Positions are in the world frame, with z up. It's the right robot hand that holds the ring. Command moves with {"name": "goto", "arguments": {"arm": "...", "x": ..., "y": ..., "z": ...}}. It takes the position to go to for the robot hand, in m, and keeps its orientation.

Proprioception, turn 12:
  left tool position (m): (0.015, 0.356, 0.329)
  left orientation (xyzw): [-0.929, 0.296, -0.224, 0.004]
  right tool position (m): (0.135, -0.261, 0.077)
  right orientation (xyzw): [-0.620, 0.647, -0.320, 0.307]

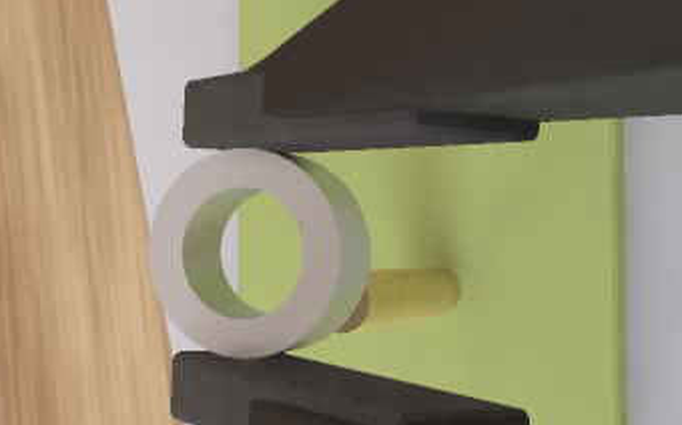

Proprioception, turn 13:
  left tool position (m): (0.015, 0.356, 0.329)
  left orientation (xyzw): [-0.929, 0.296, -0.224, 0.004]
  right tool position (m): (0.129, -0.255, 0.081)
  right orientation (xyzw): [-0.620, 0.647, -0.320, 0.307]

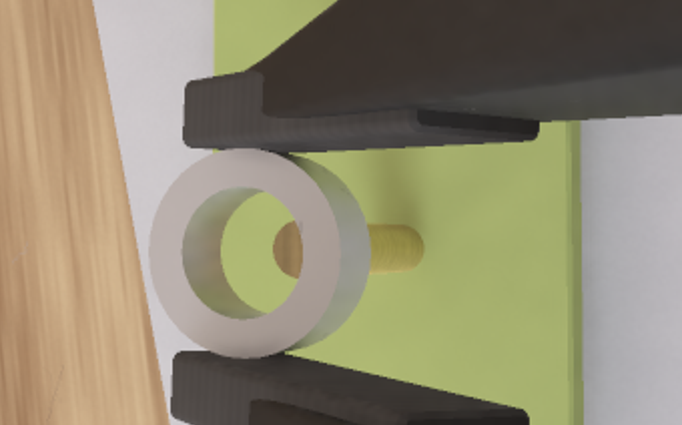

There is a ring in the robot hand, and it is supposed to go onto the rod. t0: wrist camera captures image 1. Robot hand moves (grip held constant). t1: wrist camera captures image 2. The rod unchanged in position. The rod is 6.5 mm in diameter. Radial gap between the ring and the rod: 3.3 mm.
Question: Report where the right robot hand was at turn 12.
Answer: (0.135, -0.261, 0.077)
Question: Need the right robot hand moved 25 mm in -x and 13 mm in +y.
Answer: {"name": "goto", "arguments": {"arm": "right", "x": 0.104, "y": -0.242, "z": 0.081}}
